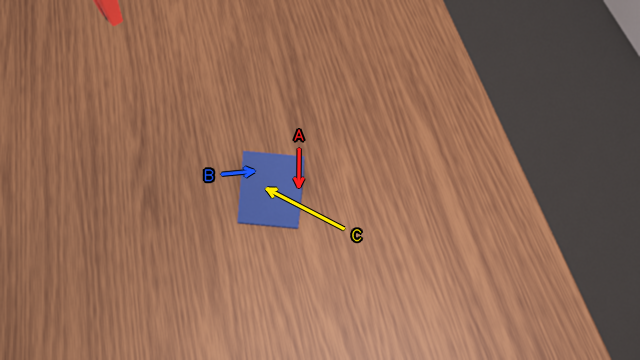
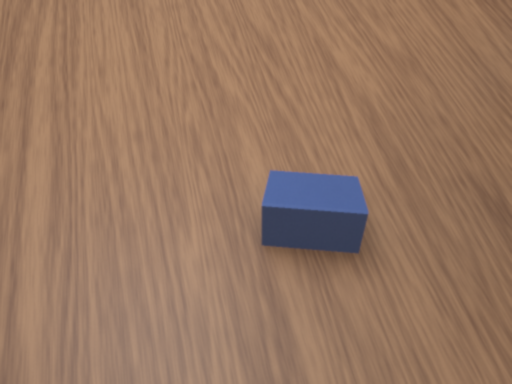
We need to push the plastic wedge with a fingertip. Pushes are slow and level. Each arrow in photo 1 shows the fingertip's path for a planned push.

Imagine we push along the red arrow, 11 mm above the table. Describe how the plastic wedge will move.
It slides, and turns clockwise by about 35° (seen from above).
